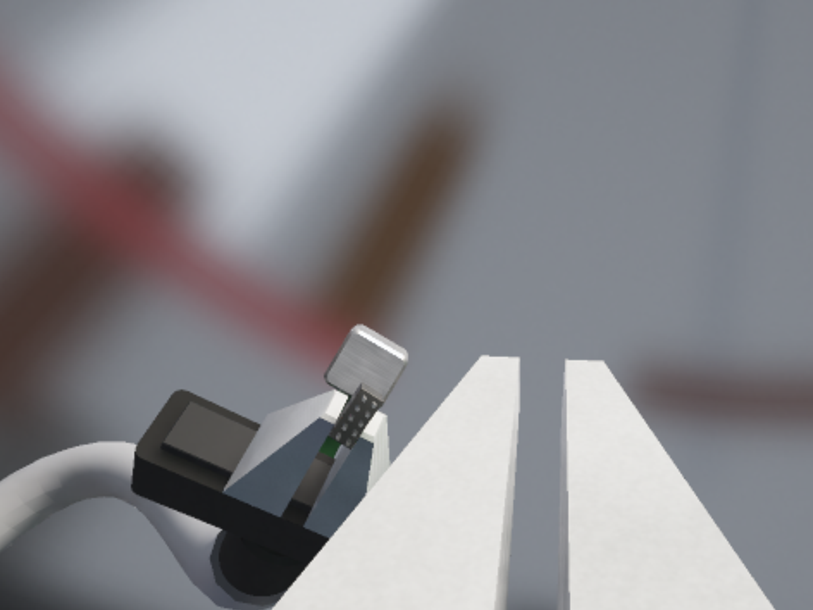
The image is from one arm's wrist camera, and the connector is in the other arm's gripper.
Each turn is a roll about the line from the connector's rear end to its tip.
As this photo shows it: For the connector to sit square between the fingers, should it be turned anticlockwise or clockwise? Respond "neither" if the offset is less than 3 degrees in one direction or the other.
Anticlockwise

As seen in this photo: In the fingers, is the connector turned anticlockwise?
No

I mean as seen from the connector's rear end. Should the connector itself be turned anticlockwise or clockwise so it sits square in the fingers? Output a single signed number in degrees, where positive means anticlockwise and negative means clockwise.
-6
